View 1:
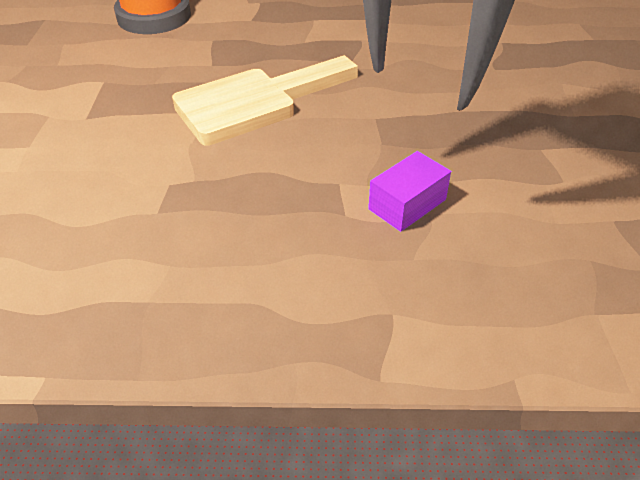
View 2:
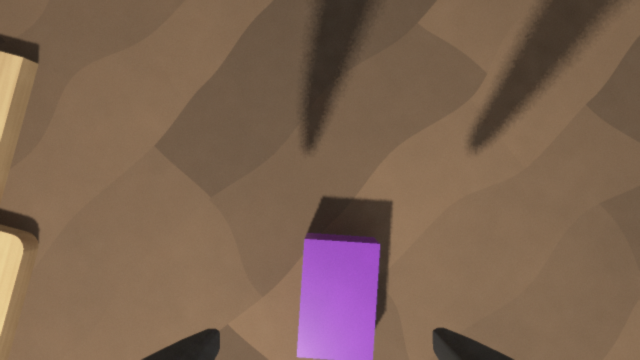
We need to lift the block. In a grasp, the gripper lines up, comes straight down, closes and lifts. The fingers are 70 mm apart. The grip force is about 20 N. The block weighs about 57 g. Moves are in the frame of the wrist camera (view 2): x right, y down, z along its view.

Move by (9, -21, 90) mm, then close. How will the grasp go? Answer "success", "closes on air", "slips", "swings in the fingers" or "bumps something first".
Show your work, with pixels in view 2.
Open fingertips: (271, 242) and (409, 241)
Their height above the table: 16 mm
Way in: clear.
The fingers overlap it by 15 mm from their tips.
Width at the pads: 36 mm
Once gripped, the pads press on it head-on.
Weight: about 57 g
Center of mass: (337, 293), 27 mm horizontally from the middle of where it's gripped
The pads can hold that.
Answer: success

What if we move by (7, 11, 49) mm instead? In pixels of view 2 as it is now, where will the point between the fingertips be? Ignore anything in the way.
(340, 328)
